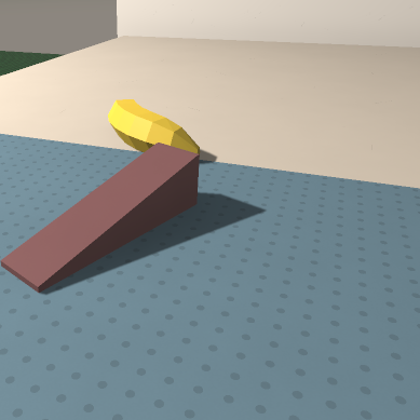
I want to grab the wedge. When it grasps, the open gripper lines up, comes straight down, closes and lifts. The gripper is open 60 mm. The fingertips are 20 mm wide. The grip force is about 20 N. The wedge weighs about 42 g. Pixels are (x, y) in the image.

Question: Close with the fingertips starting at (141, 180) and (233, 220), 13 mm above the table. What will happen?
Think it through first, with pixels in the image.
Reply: Way in: a finger hits the wedge at (148, 149).
Answer: A finger hits the wedge on the way in.
